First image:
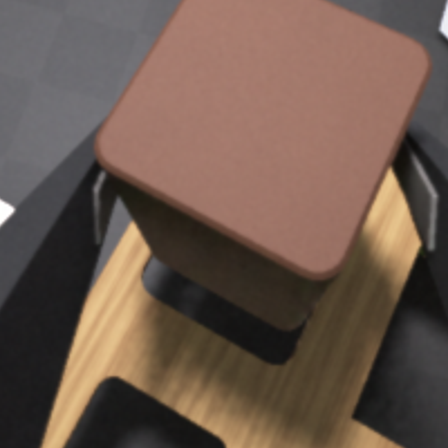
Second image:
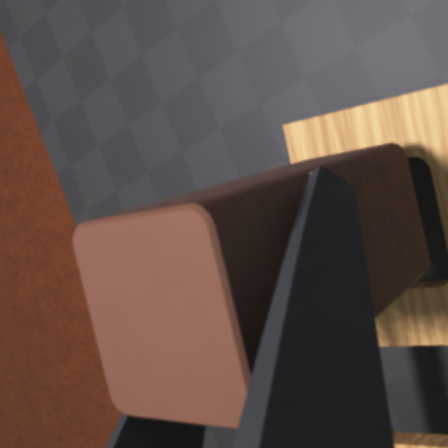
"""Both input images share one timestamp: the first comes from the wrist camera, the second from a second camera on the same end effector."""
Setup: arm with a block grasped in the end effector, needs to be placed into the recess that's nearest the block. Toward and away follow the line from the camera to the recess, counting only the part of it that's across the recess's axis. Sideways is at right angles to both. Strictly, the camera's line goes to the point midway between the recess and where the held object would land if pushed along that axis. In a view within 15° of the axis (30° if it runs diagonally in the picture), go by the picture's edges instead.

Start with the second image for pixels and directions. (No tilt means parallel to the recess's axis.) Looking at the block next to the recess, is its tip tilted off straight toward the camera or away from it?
Its tip is tilted off toward the camera.
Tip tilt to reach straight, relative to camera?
4° away from the camera.
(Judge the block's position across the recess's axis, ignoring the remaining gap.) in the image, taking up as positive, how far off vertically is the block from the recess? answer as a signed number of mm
+7.1 mm
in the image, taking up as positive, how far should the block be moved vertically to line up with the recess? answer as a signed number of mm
-7.1 mm
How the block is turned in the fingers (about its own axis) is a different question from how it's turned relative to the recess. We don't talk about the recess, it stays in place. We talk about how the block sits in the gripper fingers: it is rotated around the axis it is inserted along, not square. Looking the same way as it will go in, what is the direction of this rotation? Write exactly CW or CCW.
CW
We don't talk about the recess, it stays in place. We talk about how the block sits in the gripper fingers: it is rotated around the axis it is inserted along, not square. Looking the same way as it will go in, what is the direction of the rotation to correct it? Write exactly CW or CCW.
CCW
